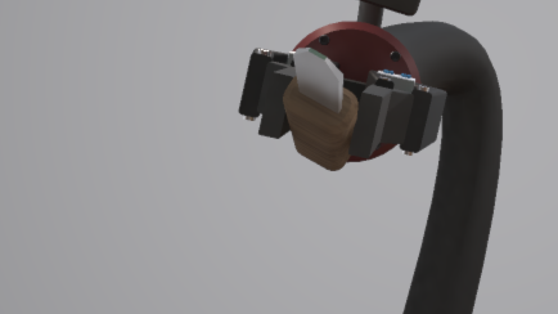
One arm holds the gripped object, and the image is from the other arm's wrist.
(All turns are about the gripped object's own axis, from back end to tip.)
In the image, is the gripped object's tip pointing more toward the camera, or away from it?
toward

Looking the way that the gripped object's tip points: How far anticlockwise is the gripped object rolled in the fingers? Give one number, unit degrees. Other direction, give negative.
17.1
